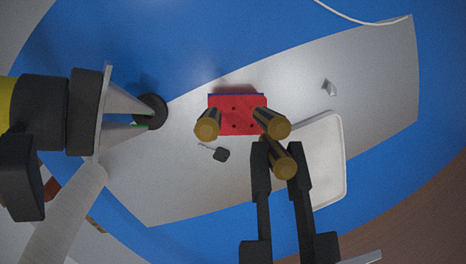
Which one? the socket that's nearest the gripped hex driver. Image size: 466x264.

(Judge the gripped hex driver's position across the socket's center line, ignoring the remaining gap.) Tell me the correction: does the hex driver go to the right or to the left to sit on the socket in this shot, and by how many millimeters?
To the left, 6.2 millimeters
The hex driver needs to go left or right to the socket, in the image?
Left
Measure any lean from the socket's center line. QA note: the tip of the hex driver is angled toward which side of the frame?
Right
